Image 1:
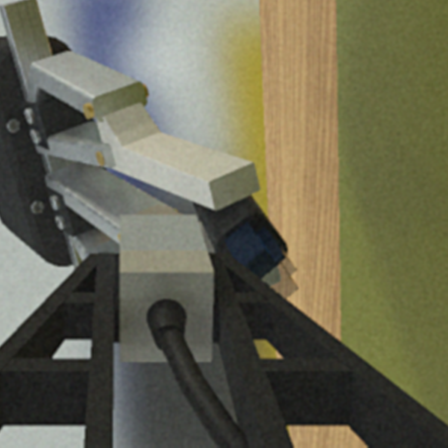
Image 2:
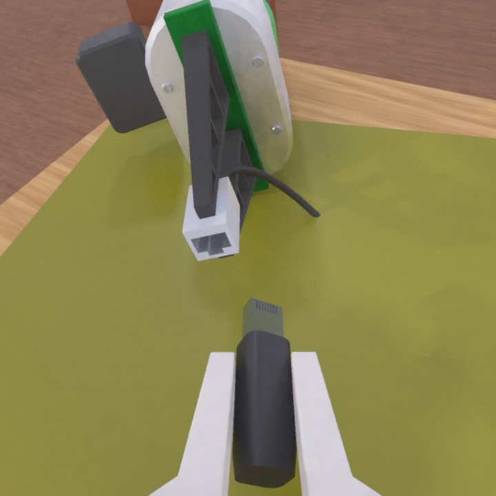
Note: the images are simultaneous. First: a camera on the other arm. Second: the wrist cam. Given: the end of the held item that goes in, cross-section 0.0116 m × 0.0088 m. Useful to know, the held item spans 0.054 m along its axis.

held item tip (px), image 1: (269, 279)
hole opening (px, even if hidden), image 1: (157, 252)
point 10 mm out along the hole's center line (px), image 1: (154, 231)
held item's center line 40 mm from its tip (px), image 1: (228, 210)
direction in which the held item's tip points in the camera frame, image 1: [0.05, 0.18, -0.98]
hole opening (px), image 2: (211, 242)
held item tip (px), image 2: (262, 307)
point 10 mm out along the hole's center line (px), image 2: (209, 265)
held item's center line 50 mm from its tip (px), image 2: (264, 459)
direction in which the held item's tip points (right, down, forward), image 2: [0.01, -0.68, 0.73]
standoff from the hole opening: 11 mm
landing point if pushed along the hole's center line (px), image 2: (261, 281)
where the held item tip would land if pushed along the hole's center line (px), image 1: (282, 306)
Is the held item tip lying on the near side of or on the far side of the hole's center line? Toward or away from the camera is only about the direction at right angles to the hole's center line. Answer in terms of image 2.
far side
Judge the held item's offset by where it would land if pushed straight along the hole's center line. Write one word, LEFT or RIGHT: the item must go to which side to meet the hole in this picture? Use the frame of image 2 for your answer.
LEFT
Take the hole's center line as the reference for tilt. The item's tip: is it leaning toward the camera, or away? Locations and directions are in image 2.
away
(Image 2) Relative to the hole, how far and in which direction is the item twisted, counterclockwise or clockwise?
It's twisted 41° clockwise.
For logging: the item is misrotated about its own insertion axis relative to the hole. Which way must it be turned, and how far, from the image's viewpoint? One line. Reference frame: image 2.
counterclockwise 41 degrees
